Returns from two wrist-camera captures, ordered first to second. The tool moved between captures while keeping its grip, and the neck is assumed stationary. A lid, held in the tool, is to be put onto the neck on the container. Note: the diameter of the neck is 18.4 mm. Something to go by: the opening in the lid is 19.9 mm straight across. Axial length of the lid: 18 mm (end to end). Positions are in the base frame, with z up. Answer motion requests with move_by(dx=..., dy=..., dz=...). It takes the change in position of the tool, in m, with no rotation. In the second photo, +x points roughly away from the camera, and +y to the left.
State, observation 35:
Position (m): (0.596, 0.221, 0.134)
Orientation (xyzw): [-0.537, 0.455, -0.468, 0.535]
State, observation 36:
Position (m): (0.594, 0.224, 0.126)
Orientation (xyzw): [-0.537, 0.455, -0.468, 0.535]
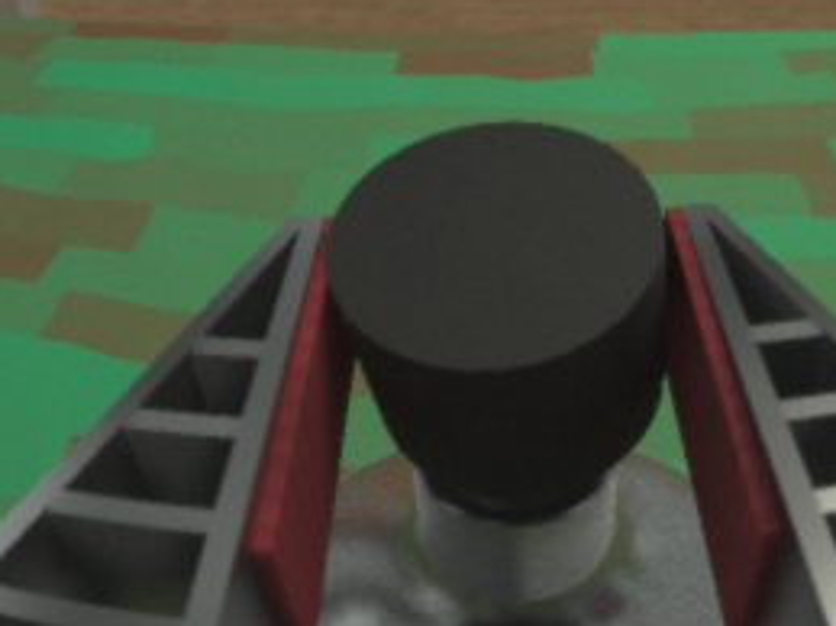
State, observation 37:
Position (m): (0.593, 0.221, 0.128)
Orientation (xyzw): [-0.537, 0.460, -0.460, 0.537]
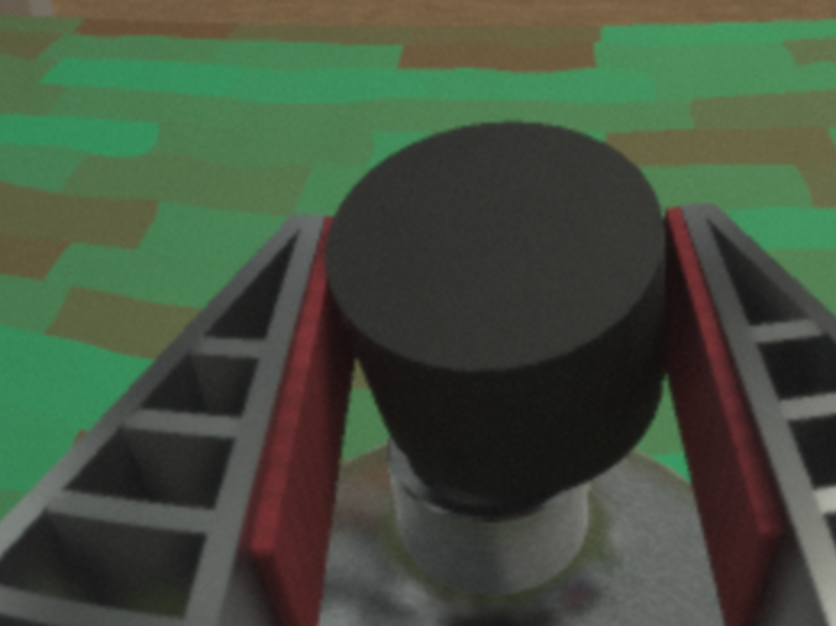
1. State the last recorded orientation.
[-0.537, 0.460, -0.460, 0.537]
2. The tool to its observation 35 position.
move_by(dx=0.003, dy=0.000, dz=0.006)
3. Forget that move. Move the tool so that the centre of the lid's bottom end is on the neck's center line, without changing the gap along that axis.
move_by(dx=0.002, dy=0.003, dz=0.000)
